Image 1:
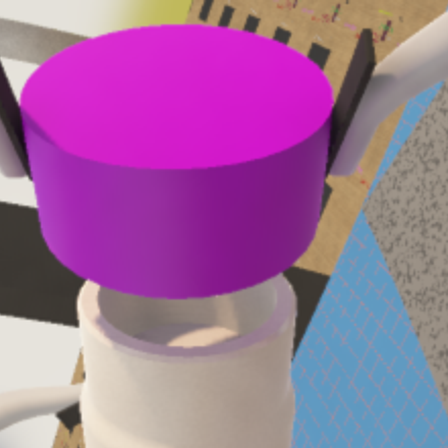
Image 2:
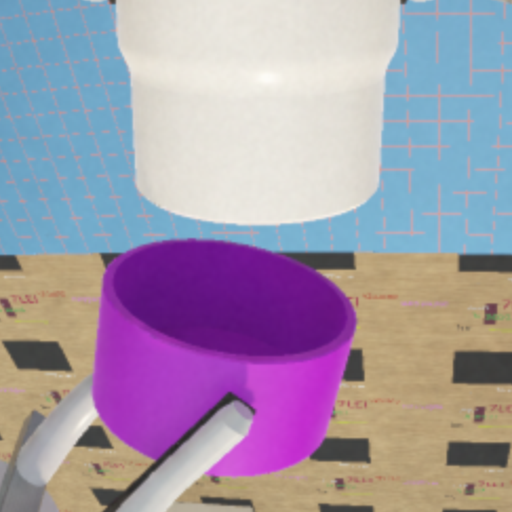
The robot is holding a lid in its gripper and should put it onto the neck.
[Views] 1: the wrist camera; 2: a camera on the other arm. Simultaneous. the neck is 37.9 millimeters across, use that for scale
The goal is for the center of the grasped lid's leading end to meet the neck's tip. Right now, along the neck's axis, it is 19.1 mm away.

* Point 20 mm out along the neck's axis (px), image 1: (185, 189)
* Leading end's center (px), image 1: (179, 206)
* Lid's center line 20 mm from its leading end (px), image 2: (212, 391)
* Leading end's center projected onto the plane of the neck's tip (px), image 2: (230, 183)
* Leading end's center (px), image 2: (231, 292)
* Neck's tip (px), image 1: (186, 293)

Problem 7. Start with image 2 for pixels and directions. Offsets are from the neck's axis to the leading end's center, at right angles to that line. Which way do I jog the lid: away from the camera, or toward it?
away

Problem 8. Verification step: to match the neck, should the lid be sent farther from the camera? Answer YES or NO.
YES

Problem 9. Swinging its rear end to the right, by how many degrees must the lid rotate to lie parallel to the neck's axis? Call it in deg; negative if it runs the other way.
10

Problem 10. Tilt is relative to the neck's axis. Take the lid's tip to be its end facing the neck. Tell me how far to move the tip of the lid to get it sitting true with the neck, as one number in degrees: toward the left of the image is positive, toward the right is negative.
10°
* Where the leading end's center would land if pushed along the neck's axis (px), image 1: (181, 307)
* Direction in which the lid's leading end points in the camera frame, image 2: [0.18, -0.85, -0.49]
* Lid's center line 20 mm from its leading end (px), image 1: (176, 94)
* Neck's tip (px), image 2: (257, 181)

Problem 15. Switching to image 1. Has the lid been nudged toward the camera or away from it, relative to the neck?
Toward it

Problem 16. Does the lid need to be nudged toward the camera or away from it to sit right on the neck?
Away from it
